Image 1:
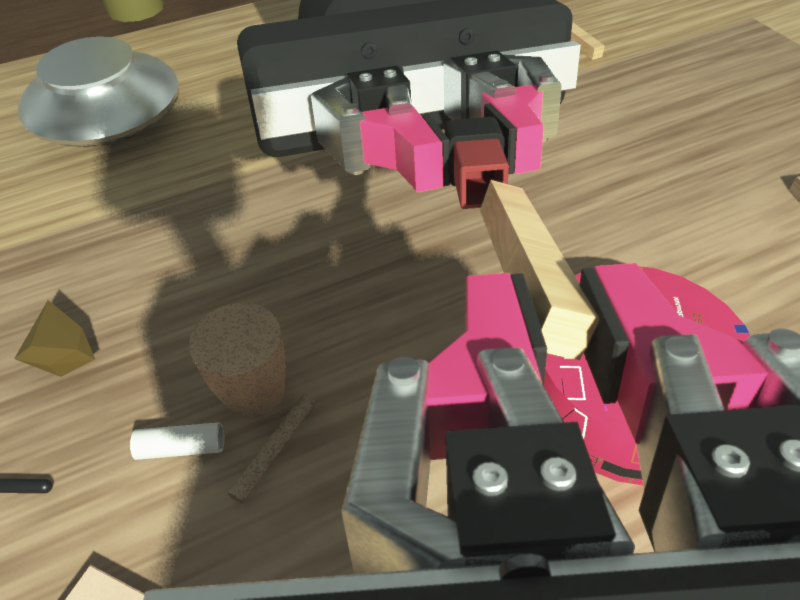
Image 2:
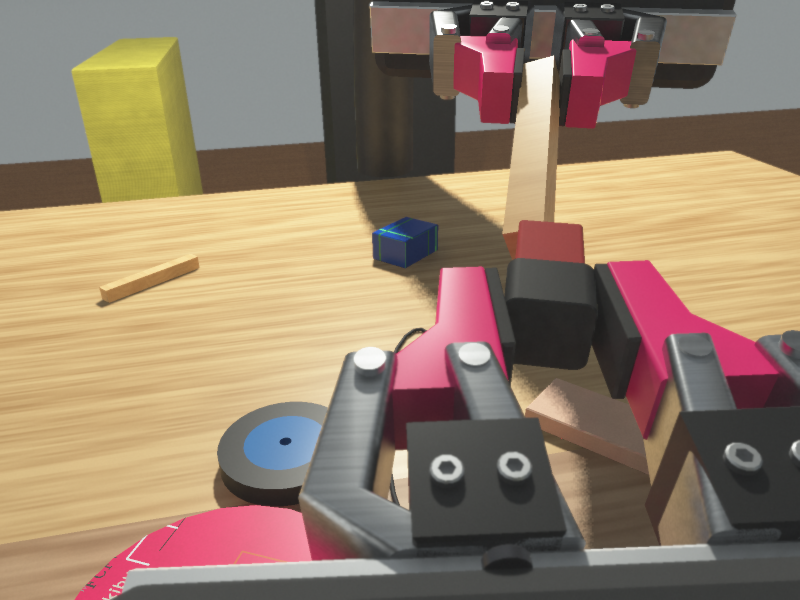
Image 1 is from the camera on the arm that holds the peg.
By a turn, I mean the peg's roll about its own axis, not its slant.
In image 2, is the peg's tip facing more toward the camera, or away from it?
toward
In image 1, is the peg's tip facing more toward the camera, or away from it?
away
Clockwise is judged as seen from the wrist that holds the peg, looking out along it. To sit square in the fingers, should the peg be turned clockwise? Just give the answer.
no
